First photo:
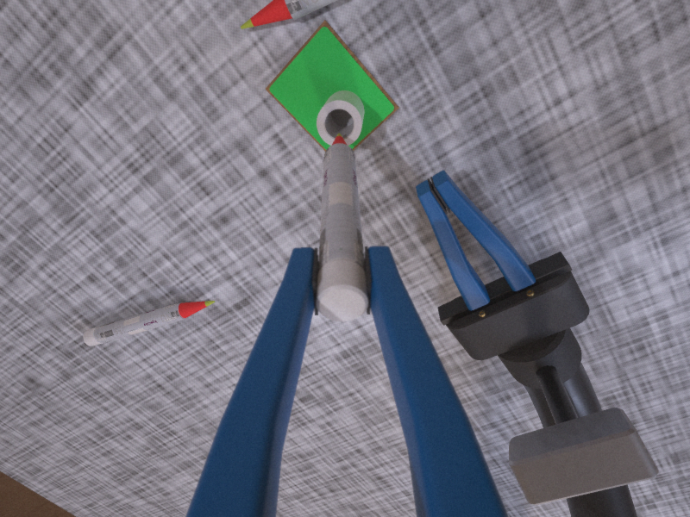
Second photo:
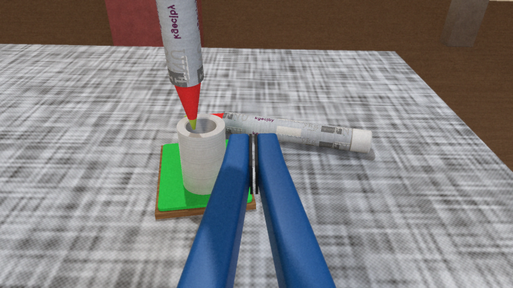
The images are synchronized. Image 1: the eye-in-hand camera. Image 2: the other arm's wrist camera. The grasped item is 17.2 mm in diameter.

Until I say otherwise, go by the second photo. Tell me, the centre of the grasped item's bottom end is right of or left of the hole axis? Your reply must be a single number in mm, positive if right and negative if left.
-4.2

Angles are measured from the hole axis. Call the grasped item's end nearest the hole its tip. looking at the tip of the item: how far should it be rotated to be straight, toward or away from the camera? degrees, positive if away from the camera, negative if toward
-10°

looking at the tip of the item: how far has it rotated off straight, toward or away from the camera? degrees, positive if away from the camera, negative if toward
+10°

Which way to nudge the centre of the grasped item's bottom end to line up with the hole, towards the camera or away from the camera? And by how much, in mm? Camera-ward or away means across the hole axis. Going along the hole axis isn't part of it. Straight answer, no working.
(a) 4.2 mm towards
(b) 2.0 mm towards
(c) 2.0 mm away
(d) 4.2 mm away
d

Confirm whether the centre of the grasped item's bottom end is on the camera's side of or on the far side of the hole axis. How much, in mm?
Camera's side, 4.2 mm

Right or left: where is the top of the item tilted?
left

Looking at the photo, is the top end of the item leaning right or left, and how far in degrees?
Left, 2°

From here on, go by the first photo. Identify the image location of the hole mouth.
(339, 124)

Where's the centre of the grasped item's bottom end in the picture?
(339, 134)

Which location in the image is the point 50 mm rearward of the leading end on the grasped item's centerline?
(339, 171)

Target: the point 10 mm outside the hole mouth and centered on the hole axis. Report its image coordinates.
(337, 128)

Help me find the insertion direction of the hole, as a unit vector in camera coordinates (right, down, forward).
[0.08, -0.50, 0.86]

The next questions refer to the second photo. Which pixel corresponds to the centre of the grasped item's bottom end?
(193, 128)

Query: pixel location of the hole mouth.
(201, 125)

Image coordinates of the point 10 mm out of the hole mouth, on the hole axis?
(199, 109)

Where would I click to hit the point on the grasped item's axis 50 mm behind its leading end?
(182, 48)

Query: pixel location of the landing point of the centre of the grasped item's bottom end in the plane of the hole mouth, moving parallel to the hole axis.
(193, 129)

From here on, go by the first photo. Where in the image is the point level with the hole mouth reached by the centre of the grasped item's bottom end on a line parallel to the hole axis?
(339, 134)

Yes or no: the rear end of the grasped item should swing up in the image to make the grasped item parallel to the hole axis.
Yes

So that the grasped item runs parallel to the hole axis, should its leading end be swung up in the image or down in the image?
Down
